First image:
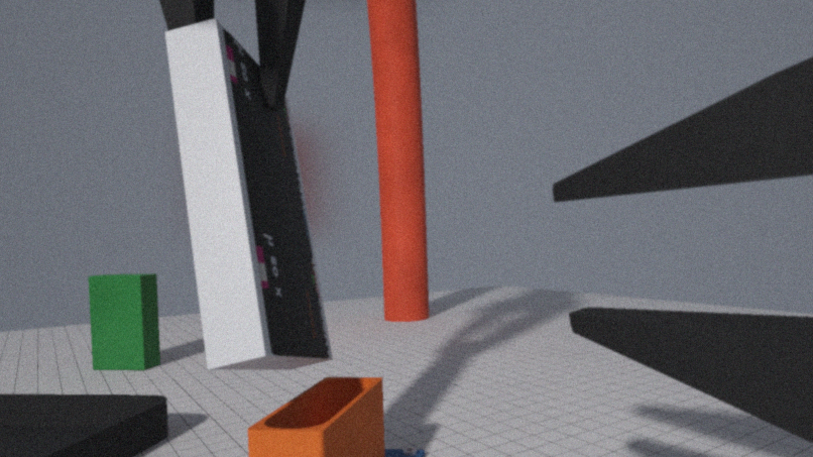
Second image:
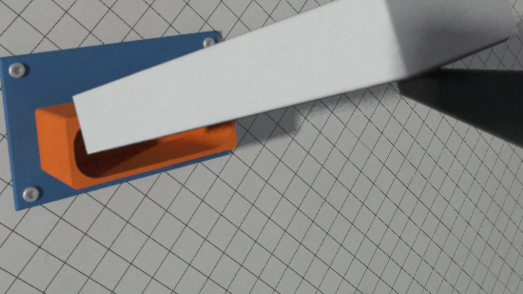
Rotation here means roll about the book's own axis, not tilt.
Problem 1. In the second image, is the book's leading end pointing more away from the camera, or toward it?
away

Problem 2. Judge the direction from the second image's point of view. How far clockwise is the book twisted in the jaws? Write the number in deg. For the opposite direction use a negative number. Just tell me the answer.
+2.6
